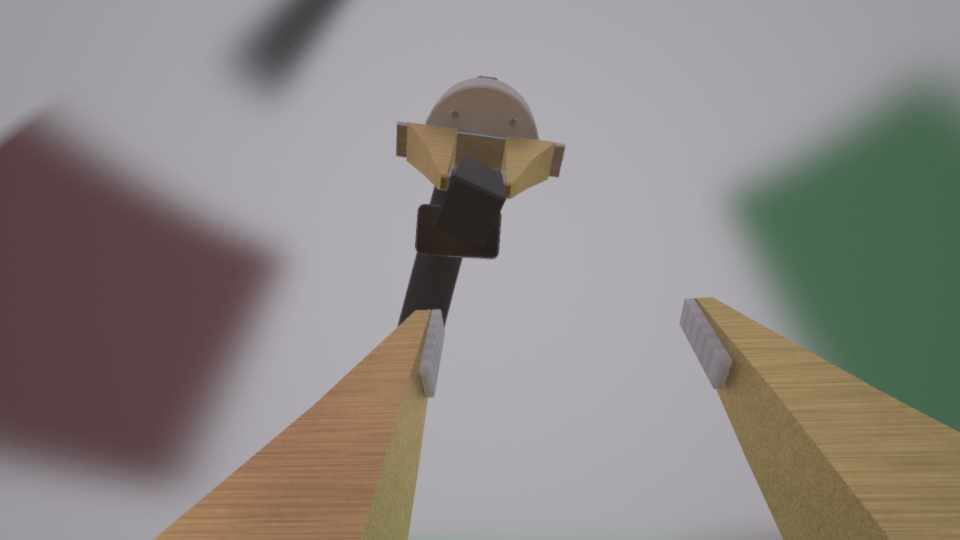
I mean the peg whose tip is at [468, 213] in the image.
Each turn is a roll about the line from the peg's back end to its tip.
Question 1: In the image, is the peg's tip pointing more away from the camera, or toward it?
toward
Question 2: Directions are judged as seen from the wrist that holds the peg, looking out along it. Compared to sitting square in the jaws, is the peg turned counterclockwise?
yes
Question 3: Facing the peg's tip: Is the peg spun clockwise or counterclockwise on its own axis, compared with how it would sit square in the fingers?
clockwise
